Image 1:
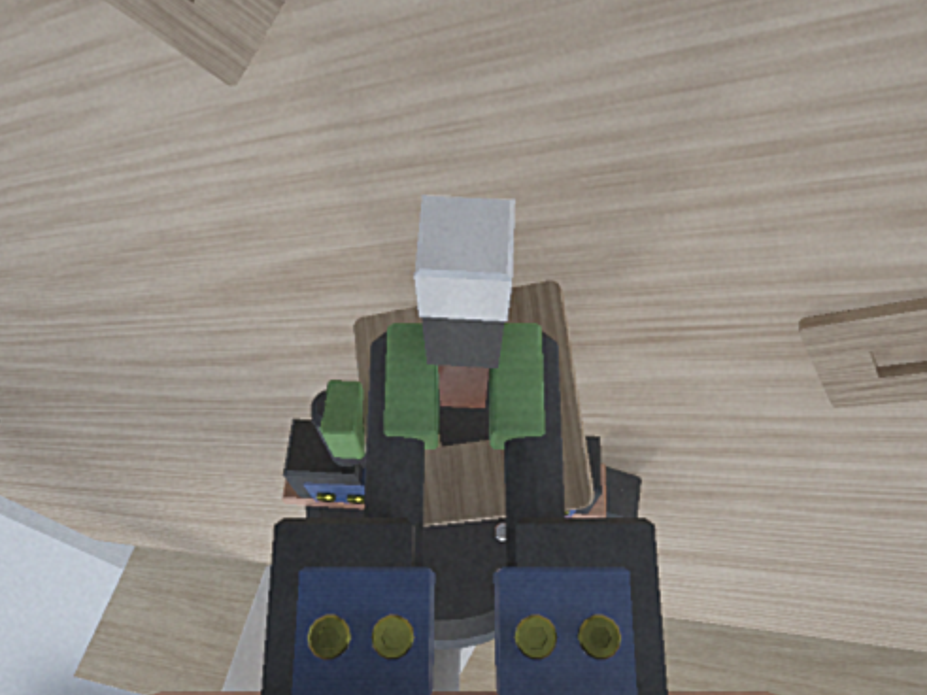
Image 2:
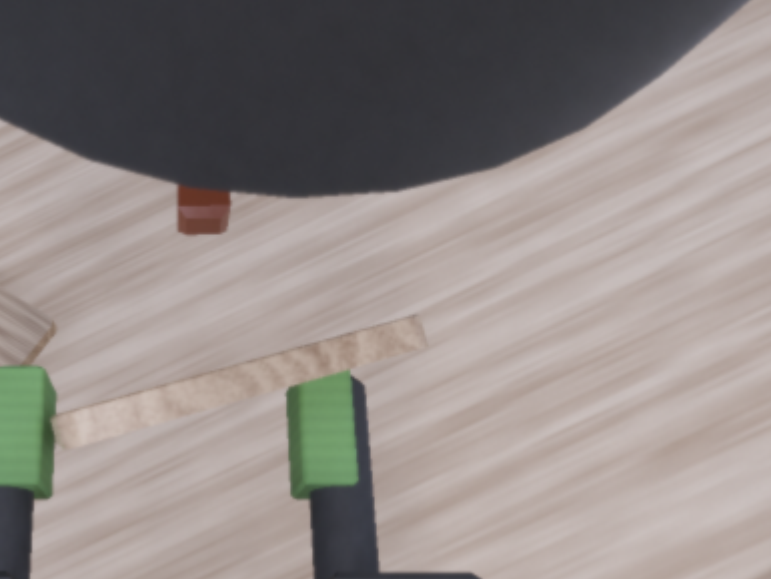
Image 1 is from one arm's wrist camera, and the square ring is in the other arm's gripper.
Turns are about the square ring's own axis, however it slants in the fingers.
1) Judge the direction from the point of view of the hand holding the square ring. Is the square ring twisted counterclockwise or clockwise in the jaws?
Clockwise
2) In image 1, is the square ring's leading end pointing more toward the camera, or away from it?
Toward
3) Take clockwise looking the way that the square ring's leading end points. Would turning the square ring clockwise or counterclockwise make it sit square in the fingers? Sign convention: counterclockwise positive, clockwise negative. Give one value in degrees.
11
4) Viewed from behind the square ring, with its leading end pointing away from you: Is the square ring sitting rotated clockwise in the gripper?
Yes
